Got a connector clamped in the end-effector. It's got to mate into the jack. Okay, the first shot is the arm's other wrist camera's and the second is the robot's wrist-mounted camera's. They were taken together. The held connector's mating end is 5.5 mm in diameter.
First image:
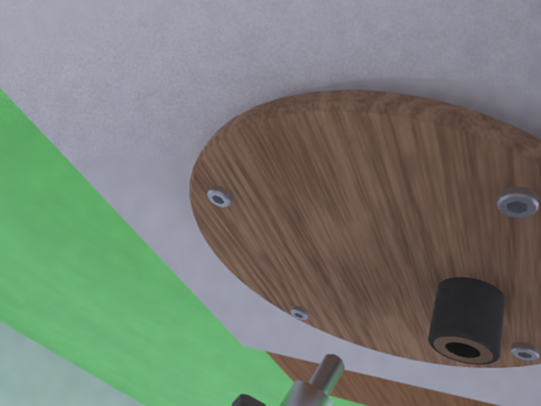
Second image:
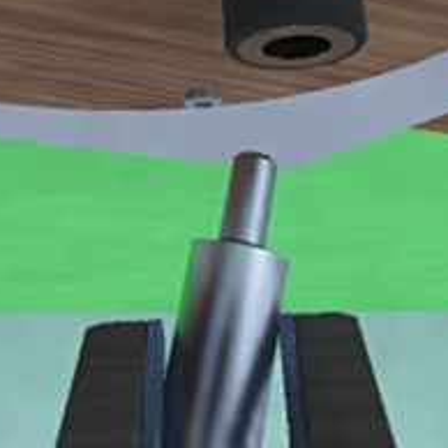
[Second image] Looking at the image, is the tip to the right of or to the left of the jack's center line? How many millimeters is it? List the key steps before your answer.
Tip at (256,155), jack at (296,47)
Gap along the axis ≈ 0.6 mm
Pushed straight in, it lands at (256,150)
Its miss has a component of 48.0 px to the left
Scale that way ≈ 9.66 px/mm
Offset = 48.0 / 9.66 = 5.0 mm
Answer: left, 5.0 mm

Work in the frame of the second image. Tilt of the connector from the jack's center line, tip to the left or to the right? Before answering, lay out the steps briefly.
Tip at (256,155)
20 mm back along its center line: (225,337)
If it were straight, that would be at (270,341)
The difference has a component of 44.8 px to the left
At about 9.15 px/mm, that's 44.8 / 9.15 = 4.9 mm
Its rear end leans asin(4.9 / 20) = 14° that way, so its tip points to the right
Answer: right

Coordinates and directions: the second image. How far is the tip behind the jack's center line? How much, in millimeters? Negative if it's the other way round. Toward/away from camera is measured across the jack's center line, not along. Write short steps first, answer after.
The second image: tip at (256,155), jack at (296,47)
The first image: tip at (336,359), jack at (462,350)
Let g be the gap along the axis, d the offset away from the second image's camera, and s the offset to the right in the second image
s ≈ -5.0 mm
In the second image it looks 12.4 mm out along the axis: 0.94 g + 0.34 d + 0.01 s = 12.4
In the first image it looks -27.7 mm across the axis (right is positive): -0.69 d + 0.72 s = -27.7
Solving: g = 0.6 mm, d = 34.9 mm
Answer: +34.9
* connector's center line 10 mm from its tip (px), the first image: (316,393)
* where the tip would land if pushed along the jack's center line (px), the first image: (337,356)
